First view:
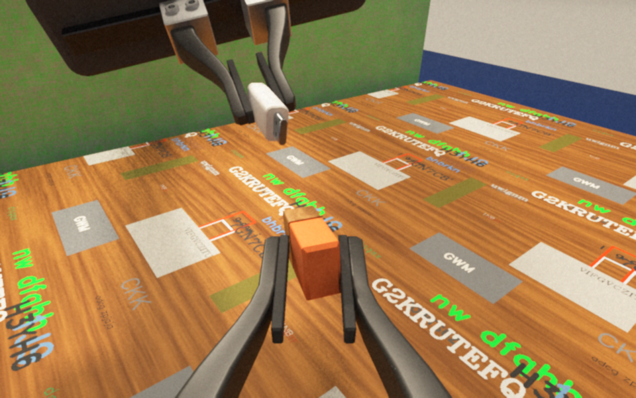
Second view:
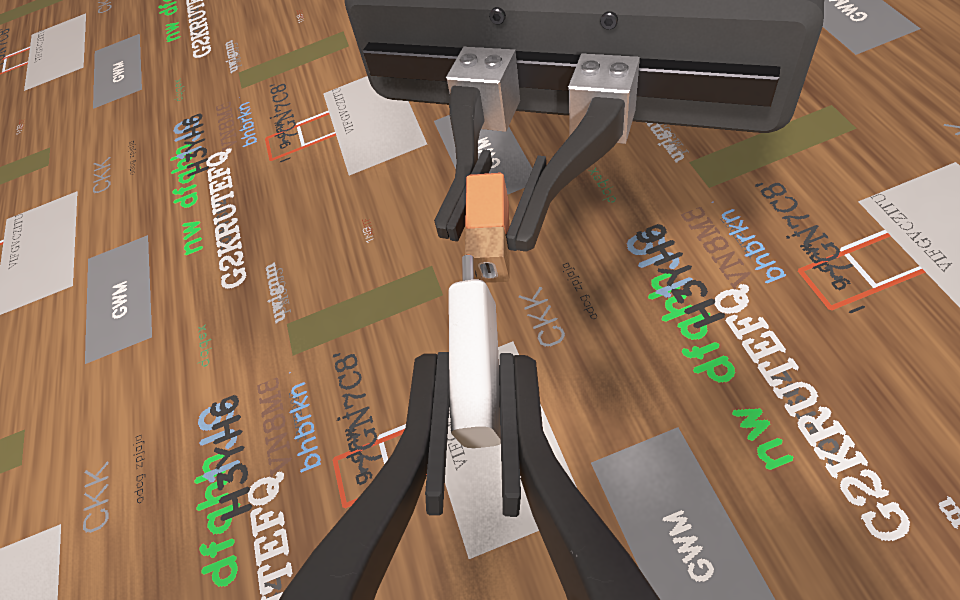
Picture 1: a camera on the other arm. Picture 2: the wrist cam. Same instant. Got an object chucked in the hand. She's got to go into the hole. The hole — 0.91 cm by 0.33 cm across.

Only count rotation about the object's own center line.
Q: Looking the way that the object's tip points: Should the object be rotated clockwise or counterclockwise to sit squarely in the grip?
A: clockwise

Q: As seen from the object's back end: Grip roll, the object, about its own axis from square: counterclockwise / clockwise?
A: counterclockwise

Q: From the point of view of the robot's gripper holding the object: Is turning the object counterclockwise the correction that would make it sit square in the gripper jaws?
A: no

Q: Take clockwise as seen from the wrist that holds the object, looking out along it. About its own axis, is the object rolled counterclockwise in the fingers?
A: yes
